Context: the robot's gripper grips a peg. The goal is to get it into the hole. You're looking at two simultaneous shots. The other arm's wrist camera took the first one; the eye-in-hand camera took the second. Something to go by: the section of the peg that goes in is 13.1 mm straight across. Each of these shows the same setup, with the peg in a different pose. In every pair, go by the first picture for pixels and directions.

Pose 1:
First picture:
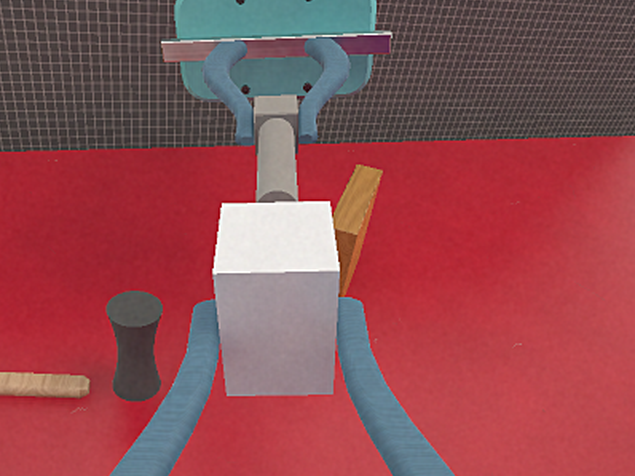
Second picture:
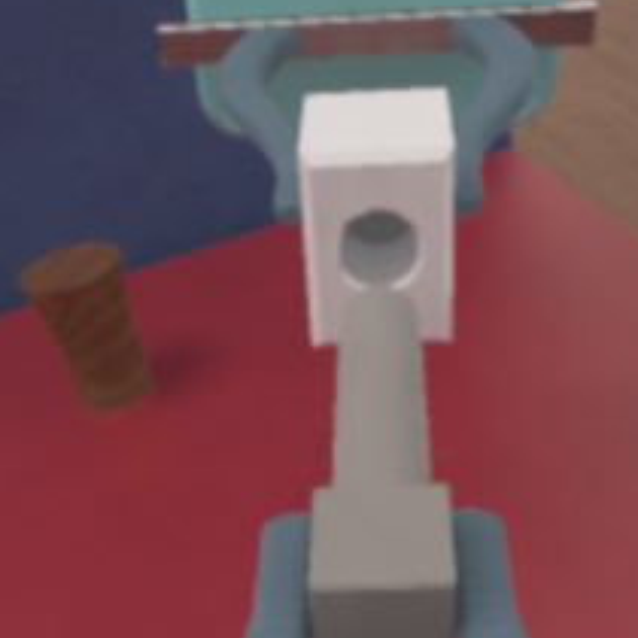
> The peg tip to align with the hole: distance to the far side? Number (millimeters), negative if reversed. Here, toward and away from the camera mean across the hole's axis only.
0

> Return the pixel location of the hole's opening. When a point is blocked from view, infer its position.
(277, 258)

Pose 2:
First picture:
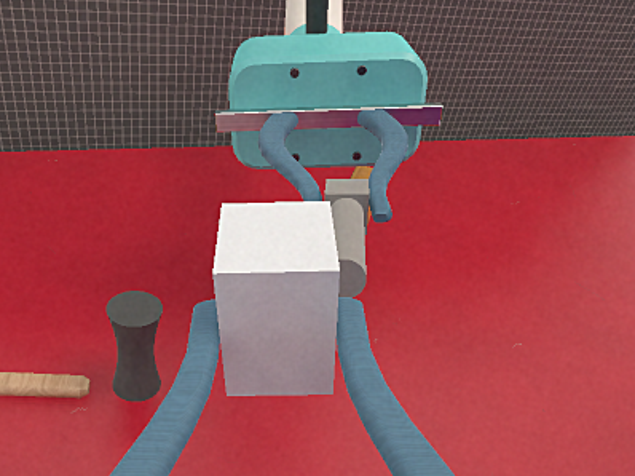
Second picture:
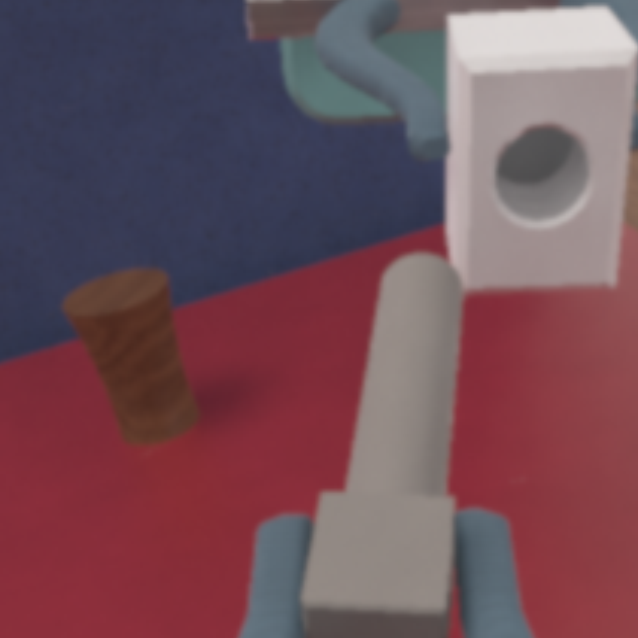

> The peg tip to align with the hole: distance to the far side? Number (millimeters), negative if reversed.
-16

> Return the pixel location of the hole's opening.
(277, 258)

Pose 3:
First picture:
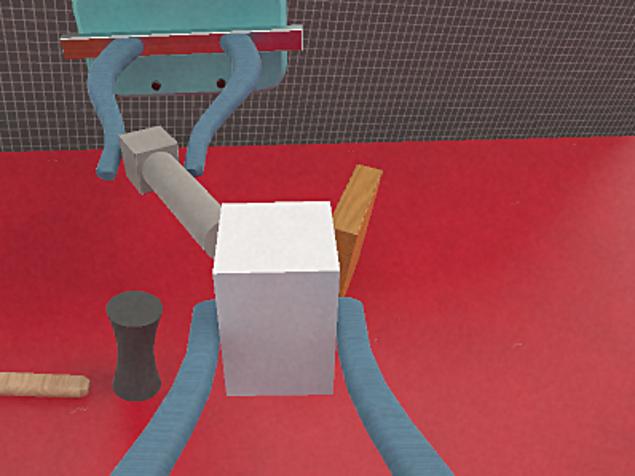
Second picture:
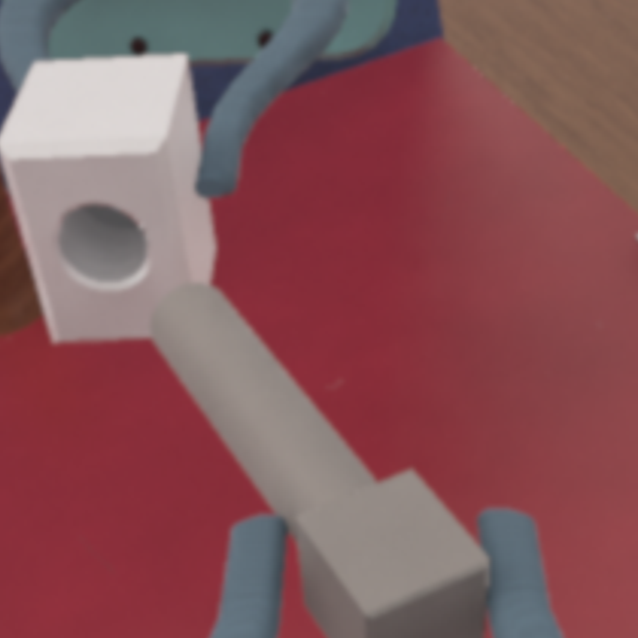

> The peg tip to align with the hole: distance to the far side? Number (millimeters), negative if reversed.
-5

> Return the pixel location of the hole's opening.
(277, 258)

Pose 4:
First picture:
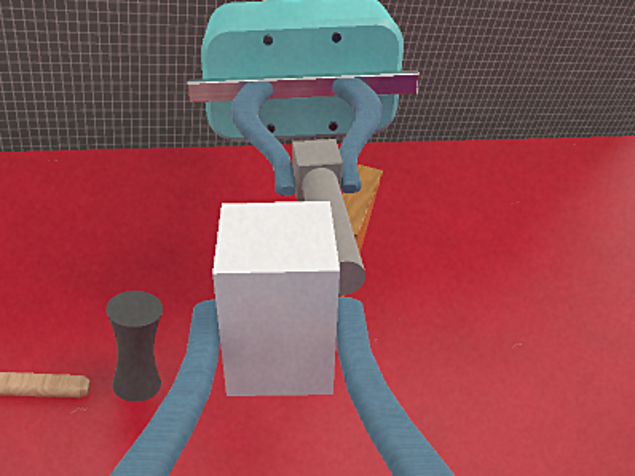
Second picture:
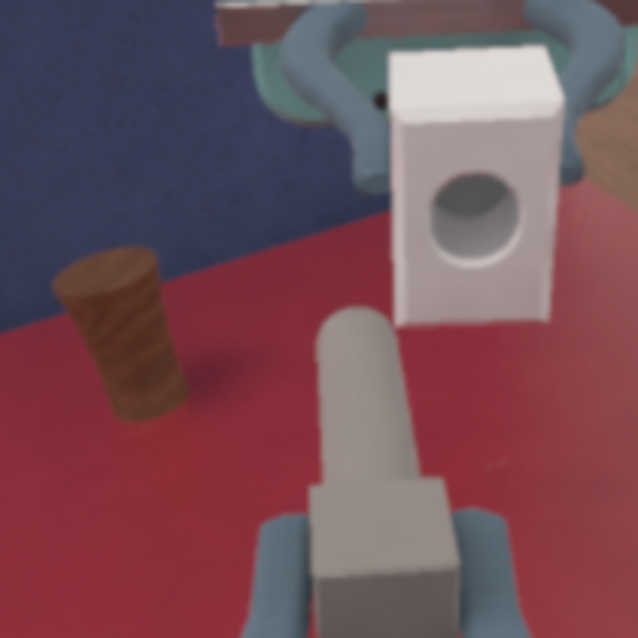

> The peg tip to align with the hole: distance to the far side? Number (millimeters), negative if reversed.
-18

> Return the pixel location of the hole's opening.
(277, 258)

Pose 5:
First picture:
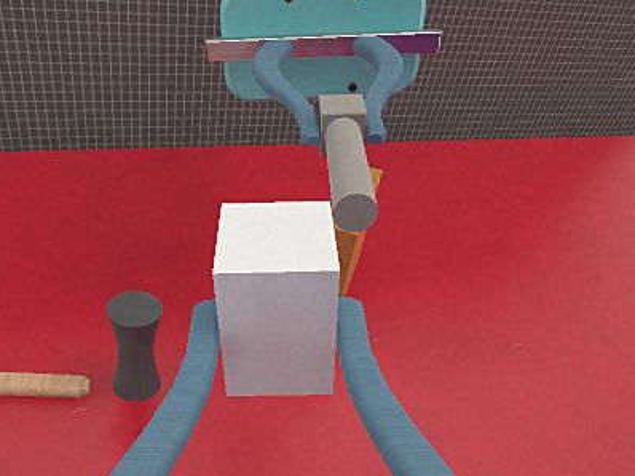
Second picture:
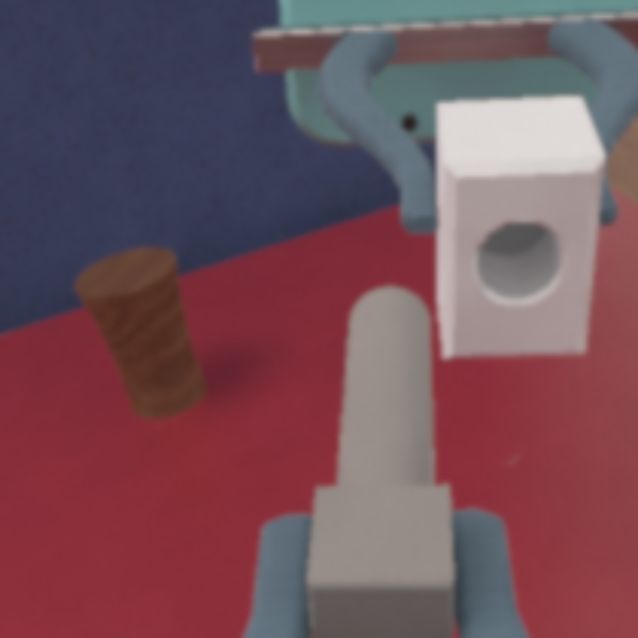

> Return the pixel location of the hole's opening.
(277, 258)
